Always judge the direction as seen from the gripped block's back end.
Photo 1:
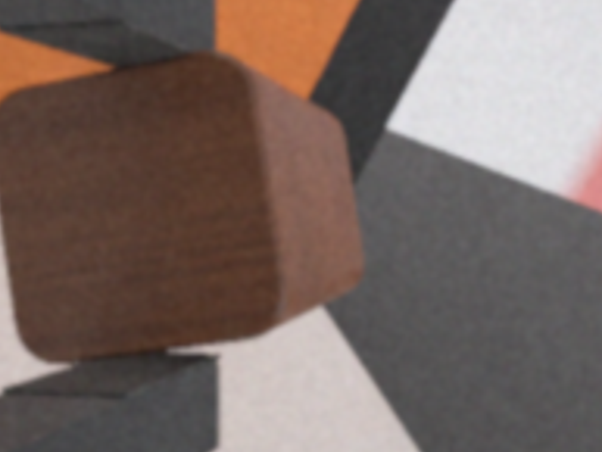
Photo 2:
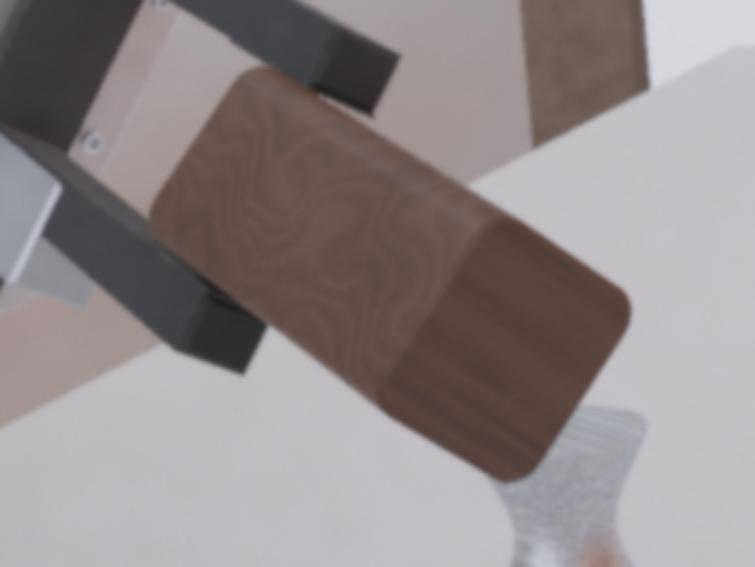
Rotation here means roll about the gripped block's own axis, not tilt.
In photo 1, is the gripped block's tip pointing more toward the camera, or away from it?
Away
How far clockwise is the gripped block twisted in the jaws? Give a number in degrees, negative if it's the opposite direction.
-9
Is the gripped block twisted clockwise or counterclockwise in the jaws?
Counterclockwise
